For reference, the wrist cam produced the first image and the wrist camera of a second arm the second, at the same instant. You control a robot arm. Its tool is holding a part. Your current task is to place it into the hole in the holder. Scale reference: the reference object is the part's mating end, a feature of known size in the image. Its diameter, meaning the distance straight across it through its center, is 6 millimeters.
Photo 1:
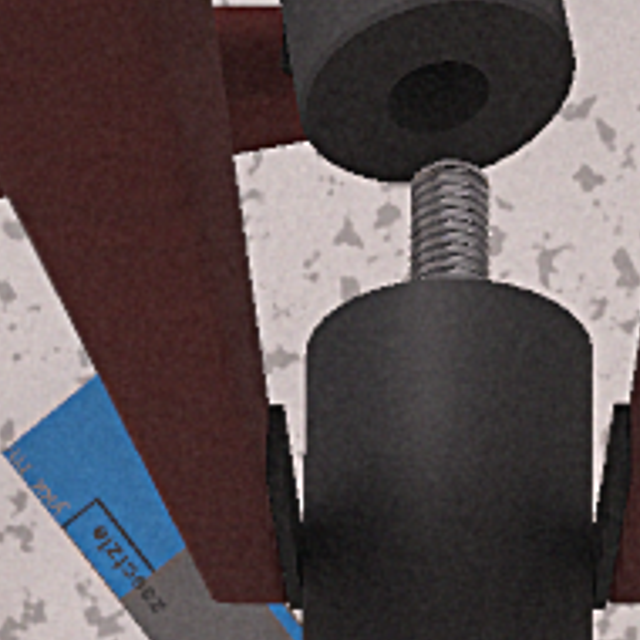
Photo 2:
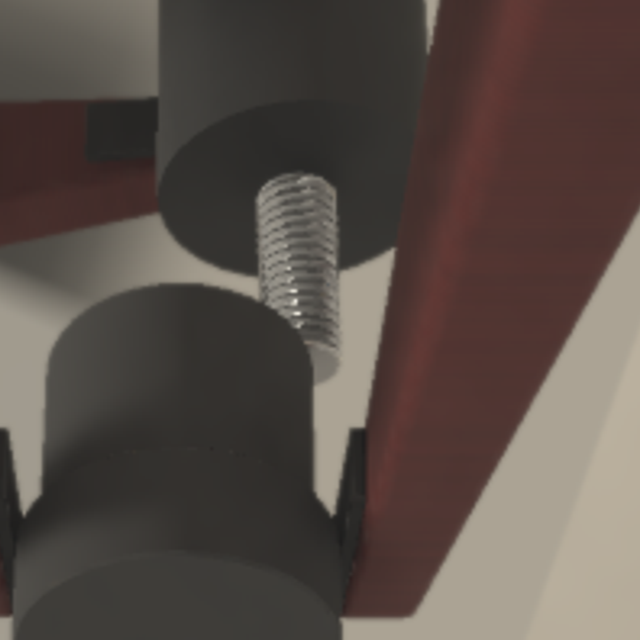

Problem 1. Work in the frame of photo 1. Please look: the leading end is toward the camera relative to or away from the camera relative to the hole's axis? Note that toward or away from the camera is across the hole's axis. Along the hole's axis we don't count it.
Away
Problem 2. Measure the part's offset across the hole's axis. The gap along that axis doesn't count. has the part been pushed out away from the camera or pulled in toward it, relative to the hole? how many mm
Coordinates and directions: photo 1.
pushed out away from the camera, 8.9 mm
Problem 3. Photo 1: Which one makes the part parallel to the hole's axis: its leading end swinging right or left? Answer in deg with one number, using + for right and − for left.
-10
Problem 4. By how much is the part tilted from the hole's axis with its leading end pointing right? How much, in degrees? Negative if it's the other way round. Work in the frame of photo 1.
+10
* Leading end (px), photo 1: x=450, y=183
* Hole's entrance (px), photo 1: x=438, y=97
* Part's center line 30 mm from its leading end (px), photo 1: x=447, y=559
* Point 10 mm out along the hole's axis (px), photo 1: x=461, y=223
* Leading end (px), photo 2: x=301, y=367
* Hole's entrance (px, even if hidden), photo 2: x=179, y=376
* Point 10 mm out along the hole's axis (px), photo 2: x=180, y=272
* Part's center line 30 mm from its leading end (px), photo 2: x=291, y=20
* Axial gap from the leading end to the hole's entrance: 0.6 mm
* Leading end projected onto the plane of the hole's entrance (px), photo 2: x=301, y=374
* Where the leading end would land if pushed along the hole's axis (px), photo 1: x=449, y=175
